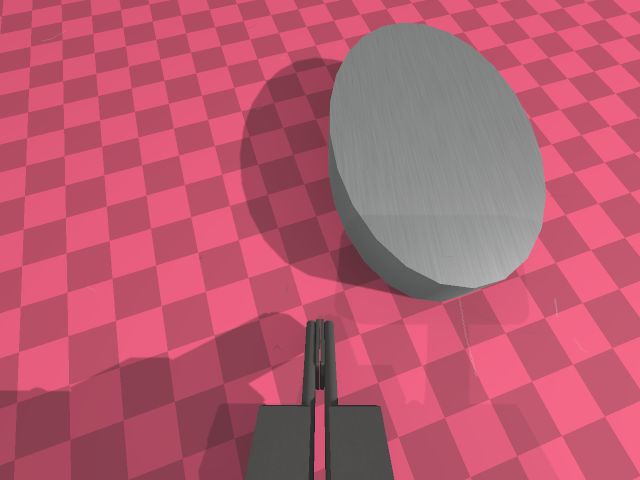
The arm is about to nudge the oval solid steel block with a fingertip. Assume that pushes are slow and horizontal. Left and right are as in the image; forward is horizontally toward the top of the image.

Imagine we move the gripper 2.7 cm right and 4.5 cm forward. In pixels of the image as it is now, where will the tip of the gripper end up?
(380, 224)

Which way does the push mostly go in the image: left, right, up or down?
up

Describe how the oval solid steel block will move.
It slides along with almost no turn.
